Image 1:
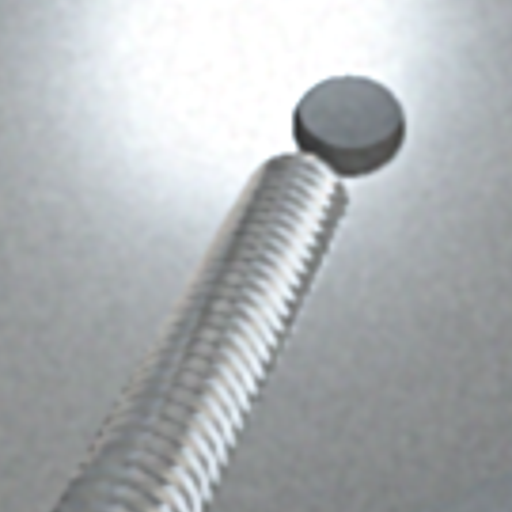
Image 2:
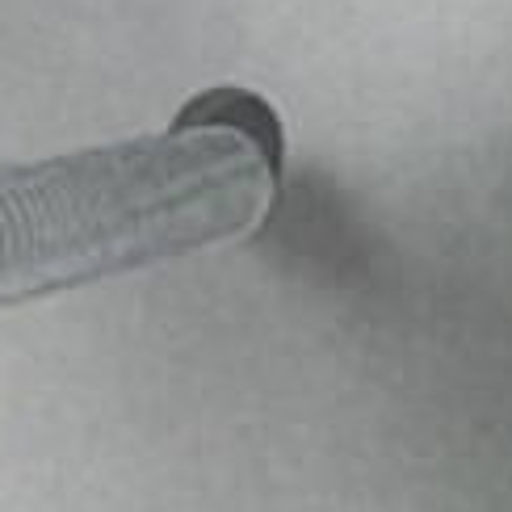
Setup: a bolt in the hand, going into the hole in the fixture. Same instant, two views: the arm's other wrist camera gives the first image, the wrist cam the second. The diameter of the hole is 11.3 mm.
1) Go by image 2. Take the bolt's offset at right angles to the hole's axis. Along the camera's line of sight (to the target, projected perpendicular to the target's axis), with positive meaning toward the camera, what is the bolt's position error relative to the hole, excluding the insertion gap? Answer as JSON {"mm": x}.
{"mm": 4.1}

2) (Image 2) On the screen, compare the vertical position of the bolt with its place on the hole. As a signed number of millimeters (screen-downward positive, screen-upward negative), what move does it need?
-2.8 mm

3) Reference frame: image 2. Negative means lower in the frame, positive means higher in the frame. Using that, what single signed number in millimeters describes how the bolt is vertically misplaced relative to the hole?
-2.8 mm

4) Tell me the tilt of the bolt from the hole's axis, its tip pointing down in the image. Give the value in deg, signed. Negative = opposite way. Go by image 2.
-10

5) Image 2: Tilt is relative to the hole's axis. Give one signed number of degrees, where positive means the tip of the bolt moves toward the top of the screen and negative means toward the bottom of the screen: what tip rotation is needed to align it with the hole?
-10
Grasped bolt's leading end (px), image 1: [299, 196]
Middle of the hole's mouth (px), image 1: [347, 125]
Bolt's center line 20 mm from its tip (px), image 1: [235, 316]
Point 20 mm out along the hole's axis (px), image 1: [334, 236]
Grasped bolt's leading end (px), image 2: [217, 185]
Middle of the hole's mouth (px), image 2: [222, 151]
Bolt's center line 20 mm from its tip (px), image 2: [116, 208]
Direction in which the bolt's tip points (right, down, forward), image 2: [0.53, -0.22, 0.82]
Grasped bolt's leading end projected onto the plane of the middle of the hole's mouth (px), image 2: [255, 195]
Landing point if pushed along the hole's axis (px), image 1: [306, 152]

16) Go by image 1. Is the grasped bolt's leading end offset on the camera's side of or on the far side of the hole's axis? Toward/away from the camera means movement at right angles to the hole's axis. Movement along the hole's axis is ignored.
Far side

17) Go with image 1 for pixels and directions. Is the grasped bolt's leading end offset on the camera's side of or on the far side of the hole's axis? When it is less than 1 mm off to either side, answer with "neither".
Far side
